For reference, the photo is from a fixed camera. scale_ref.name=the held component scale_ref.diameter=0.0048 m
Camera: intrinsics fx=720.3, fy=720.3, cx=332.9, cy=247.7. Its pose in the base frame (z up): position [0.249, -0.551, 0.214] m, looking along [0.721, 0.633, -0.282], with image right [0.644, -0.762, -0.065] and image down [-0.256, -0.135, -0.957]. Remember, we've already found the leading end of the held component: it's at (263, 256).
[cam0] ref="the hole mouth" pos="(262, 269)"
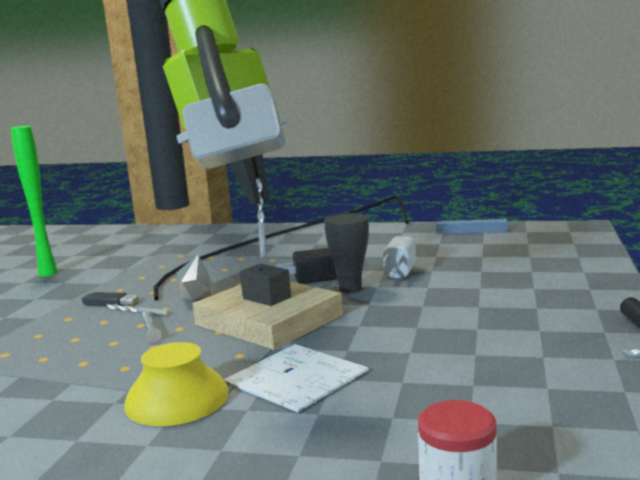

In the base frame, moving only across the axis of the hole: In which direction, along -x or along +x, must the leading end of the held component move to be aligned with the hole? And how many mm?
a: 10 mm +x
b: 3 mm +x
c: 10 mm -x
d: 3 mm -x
c
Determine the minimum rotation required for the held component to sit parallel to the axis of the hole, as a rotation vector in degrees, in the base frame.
[0, -2, 0]
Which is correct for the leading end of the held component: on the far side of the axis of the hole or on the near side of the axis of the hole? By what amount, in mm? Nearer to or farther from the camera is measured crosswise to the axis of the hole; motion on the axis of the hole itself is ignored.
Hard to tell from this view: somewhere between 7 mm to the far side and 19 mm to the far side. I'd look again from closer, or from another side.
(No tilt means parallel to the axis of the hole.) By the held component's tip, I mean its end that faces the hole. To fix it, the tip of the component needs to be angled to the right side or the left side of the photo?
It needs to be angled to the right side.
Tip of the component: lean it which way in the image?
Right
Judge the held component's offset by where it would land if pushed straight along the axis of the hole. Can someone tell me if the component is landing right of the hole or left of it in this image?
It's landing right of it.
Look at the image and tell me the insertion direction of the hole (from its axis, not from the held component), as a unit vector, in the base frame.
[0.00, 0.00, -1.00]
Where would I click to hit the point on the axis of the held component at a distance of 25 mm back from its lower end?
(261, 226)
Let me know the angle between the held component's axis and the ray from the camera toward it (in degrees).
75
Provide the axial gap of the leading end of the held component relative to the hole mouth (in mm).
7
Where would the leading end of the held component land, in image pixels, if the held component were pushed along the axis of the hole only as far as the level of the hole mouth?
(264, 264)
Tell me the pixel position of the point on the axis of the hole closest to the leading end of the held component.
(261, 261)
